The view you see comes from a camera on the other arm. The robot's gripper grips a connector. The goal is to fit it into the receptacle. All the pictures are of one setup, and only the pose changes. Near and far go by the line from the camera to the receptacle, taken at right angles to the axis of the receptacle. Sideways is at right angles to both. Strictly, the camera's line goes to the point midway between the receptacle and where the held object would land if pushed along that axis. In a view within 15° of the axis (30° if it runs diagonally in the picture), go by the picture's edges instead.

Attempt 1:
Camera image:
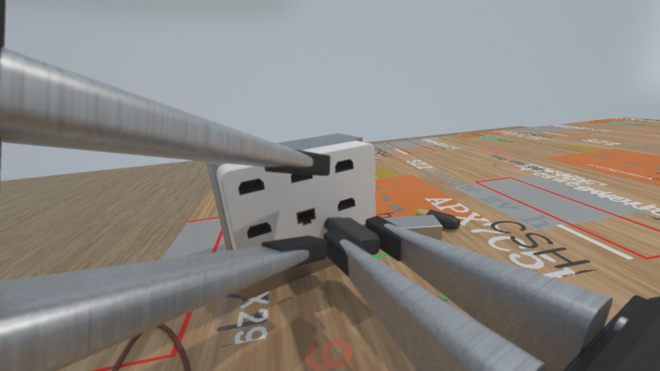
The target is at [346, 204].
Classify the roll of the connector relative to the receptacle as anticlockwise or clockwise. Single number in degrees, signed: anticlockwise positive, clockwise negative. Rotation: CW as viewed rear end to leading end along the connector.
-14
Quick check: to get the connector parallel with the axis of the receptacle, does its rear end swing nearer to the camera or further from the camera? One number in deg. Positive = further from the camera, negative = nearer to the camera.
0
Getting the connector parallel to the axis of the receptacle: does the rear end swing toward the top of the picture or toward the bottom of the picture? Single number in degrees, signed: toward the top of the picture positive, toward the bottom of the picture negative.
0
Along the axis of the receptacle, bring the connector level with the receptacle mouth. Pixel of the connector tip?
[332, 221]
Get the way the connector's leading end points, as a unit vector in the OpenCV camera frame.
[-0.50, -0.26, 0.83]

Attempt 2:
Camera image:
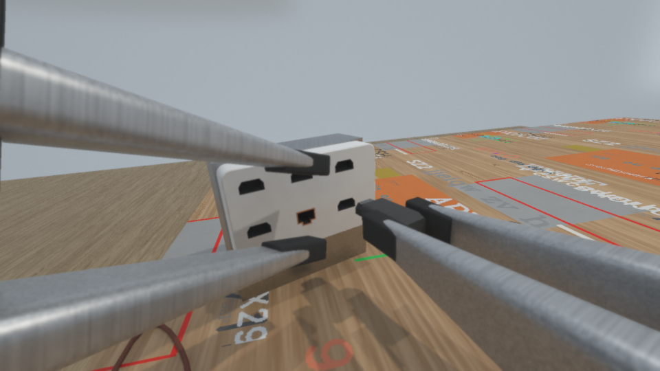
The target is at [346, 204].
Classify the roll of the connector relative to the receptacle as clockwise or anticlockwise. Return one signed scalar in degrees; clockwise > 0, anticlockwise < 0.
0
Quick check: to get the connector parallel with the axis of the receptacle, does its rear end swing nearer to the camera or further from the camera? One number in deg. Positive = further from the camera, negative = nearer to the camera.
-2
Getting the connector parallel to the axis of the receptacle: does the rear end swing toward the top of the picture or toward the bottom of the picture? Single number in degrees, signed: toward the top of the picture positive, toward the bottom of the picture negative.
-2
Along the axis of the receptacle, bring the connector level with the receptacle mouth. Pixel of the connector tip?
[345, 195]
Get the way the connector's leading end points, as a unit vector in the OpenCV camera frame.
[-0.54, -0.26, 0.80]

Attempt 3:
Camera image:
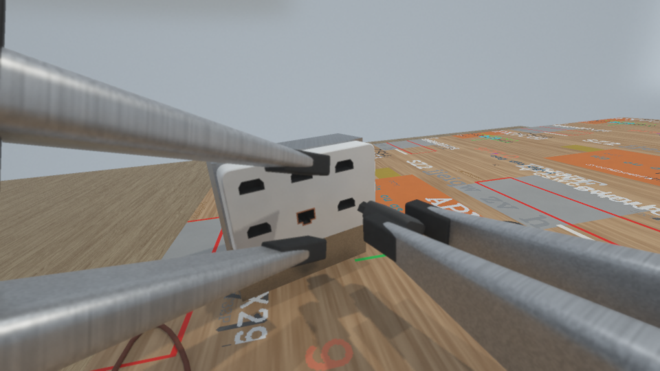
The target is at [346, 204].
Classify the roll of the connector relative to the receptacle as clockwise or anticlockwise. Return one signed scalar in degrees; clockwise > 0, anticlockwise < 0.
29
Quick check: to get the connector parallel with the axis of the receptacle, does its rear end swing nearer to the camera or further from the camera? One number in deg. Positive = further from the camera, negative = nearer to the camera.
1
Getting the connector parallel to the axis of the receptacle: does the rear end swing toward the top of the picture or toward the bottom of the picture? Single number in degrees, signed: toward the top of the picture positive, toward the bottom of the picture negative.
-1
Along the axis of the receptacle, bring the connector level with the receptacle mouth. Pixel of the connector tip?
[350, 199]
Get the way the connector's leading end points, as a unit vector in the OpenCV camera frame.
[-0.49, -0.25, 0.83]

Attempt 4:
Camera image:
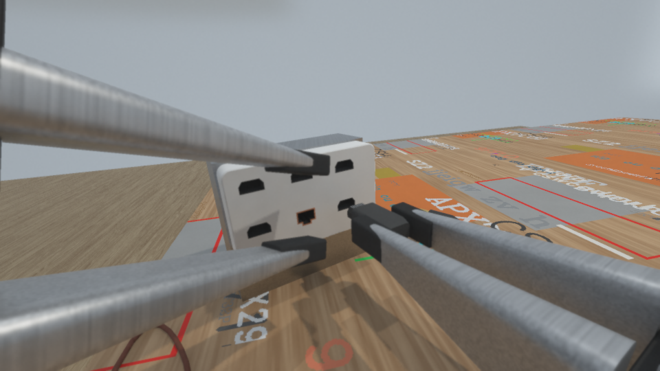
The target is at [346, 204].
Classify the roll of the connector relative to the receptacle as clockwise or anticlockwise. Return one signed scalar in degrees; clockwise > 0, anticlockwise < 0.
0
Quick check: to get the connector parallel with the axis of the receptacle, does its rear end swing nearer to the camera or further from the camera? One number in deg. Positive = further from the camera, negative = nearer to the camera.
0
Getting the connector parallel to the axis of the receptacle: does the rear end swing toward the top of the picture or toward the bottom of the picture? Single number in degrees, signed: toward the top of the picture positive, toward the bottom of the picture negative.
0
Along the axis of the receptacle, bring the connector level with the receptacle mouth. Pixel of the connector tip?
[346, 204]
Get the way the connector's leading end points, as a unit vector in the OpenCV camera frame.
[-0.50, -0.26, 0.83]

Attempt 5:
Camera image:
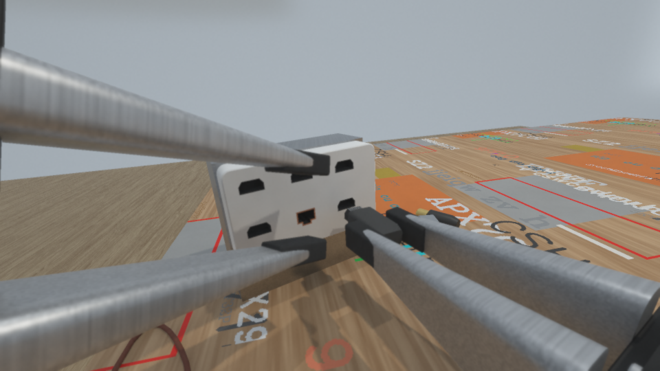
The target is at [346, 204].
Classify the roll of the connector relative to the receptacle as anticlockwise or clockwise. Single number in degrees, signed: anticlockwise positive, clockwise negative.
-4
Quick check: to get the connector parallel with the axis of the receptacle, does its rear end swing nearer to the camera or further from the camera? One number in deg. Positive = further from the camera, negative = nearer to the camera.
1
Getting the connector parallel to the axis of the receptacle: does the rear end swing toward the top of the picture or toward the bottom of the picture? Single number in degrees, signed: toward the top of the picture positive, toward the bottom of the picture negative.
4
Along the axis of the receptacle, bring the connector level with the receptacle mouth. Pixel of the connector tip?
[346, 208]
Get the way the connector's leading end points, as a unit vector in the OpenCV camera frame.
[-0.45, -0.31, 0.84]

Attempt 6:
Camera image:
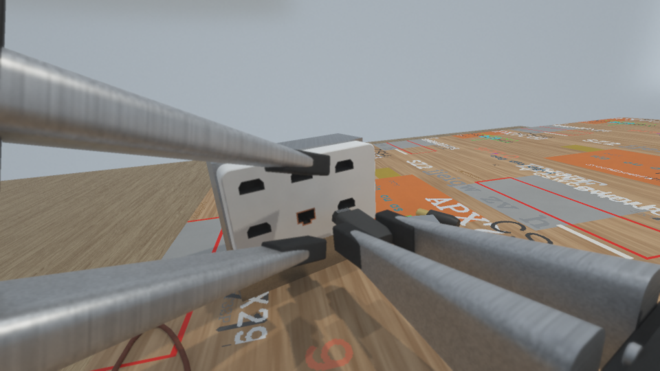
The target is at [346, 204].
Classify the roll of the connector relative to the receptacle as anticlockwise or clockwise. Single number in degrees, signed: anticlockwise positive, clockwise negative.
-3
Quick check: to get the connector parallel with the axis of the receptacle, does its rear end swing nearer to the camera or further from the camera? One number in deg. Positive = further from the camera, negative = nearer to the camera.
-3
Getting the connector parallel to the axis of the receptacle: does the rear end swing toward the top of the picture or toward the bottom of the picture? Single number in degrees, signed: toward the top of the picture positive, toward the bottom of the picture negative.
3
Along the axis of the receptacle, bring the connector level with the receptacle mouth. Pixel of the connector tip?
[333, 209]
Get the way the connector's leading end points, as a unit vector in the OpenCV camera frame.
[-0.50, -0.33, 0.80]

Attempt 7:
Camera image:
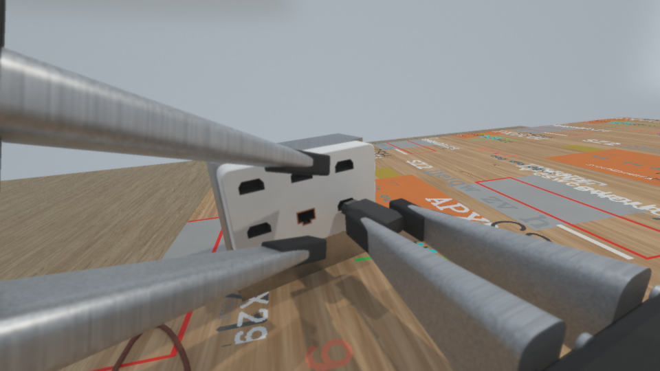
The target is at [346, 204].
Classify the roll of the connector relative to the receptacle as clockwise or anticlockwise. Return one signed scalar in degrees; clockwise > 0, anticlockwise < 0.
0
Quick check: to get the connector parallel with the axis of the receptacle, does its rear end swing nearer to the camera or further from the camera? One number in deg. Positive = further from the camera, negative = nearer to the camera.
-6
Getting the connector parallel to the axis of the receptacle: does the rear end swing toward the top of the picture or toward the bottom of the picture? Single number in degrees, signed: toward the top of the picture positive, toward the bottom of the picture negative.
-3
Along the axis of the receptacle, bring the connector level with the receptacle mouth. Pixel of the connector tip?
[346, 204]
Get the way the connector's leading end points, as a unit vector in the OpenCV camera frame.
[-0.59, -0.26, 0.76]

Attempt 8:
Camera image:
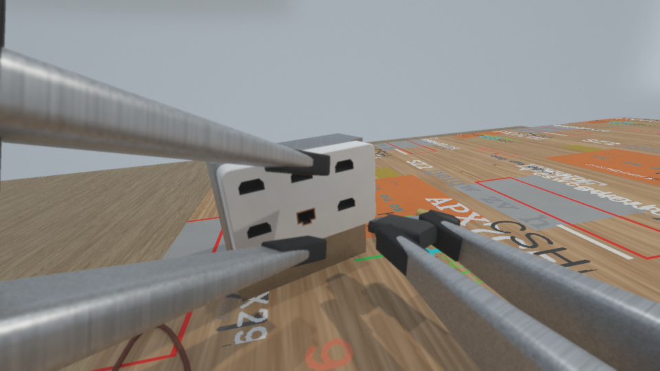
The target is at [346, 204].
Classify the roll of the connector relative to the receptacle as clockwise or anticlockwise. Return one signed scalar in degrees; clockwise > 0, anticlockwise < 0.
0
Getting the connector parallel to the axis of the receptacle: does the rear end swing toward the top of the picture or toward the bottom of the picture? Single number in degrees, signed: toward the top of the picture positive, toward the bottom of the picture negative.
-11
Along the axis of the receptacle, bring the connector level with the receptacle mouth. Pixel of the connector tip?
[357, 213]
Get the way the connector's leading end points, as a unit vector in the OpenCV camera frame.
[-0.57, -0.08, 0.82]
